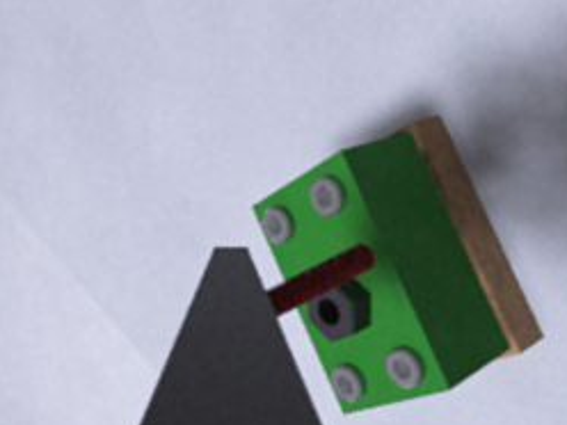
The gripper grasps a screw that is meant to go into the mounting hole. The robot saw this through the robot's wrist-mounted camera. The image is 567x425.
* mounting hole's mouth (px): (328, 312)
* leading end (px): (366, 255)
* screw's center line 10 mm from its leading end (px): (311, 283)
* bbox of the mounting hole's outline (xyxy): [317, 298, 340, 326]
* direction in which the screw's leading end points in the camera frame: [0.81, -0.38, 0.46]
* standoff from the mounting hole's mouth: 7.4 mm
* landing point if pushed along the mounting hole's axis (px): (397, 242)
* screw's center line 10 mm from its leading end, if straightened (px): (319, 275)
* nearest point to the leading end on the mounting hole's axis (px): (298, 326)
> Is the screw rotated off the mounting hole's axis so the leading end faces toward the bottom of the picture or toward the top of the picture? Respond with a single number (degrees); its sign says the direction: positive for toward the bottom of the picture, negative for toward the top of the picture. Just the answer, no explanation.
-3
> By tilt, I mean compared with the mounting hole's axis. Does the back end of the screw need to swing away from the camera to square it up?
No
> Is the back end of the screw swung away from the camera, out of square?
Yes
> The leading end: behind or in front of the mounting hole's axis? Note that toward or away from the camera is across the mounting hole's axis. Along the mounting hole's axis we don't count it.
in front
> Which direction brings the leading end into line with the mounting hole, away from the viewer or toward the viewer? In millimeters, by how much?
away, 18.7 mm
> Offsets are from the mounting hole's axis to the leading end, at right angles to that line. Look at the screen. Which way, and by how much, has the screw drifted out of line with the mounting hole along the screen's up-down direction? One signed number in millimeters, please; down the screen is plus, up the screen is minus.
-5.4 mm
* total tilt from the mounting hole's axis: 13°
